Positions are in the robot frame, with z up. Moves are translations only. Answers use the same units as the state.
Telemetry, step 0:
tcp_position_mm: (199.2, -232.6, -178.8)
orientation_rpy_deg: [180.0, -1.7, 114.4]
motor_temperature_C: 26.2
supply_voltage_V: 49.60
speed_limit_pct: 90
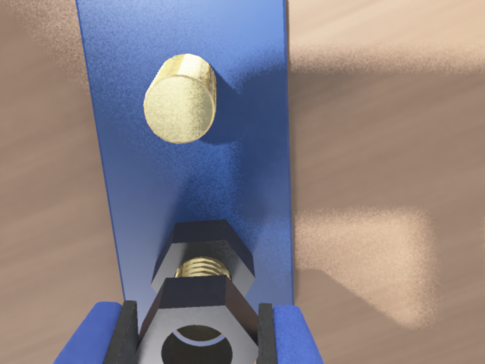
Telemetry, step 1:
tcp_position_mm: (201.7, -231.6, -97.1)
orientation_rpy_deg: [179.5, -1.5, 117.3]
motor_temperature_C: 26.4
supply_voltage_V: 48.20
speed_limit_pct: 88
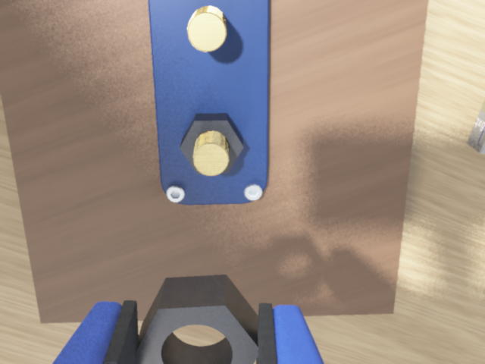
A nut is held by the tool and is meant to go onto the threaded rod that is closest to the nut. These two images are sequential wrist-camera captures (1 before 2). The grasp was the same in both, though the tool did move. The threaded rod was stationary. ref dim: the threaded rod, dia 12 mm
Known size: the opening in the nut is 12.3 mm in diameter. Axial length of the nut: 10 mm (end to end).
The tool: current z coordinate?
-97.1 mm
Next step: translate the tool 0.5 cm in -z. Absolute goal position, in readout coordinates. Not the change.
(201.7, -231.6, -102.1)
